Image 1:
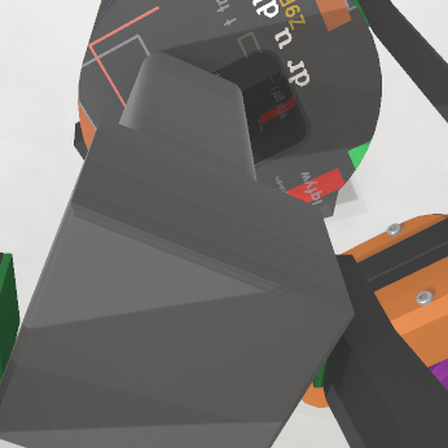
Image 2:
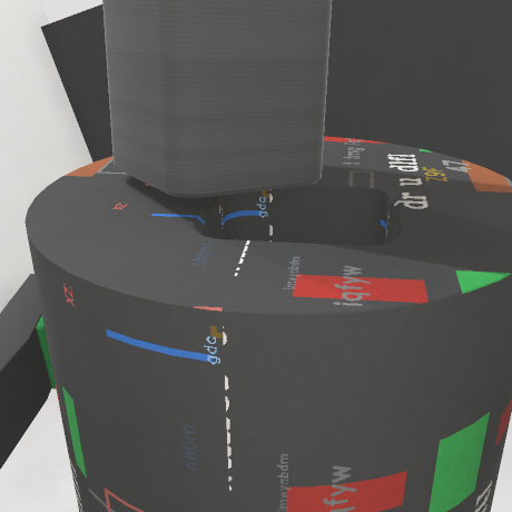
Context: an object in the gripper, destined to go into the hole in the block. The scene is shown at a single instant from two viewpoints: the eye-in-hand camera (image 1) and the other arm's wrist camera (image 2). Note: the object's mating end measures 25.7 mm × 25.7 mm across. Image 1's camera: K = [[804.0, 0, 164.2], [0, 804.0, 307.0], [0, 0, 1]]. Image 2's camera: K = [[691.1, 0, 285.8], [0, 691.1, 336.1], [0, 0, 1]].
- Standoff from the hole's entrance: 1.5 mm
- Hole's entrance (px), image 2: [301, 205]

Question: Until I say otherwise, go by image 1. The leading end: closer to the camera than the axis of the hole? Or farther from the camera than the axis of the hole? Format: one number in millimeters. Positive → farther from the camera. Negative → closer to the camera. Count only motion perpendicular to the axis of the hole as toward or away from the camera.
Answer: -3.0

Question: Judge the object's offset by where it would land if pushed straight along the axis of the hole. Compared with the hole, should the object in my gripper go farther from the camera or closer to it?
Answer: It should go farther from the camera.
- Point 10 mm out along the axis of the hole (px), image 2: [303, 135]
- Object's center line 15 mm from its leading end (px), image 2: [215, 70]
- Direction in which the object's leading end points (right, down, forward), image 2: [-0.04, 0.91, 0.42]
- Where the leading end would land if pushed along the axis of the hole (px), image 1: [178, 113]

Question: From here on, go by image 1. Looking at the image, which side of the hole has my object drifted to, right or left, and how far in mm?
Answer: Left, 16.1 mm

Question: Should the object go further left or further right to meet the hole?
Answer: right
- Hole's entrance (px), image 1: [244, 118]
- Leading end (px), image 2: [216, 174]
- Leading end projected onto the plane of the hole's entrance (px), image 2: [216, 183]

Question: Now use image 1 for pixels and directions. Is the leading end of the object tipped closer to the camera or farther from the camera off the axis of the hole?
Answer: Farther
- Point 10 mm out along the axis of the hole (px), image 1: [247, 134]
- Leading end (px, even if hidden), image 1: [178, 116]

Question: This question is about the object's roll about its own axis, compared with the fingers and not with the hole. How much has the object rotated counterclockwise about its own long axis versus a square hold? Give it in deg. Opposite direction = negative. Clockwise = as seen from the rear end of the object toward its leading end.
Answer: -22.3
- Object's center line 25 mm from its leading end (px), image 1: [175, 149]
